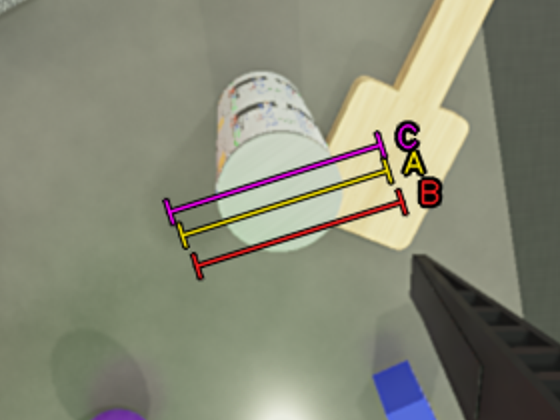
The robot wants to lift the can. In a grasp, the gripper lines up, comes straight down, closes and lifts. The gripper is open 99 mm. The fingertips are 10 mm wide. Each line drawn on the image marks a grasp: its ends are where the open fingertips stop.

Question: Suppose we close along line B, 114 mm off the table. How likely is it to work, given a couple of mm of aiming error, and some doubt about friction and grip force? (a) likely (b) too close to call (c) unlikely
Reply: c
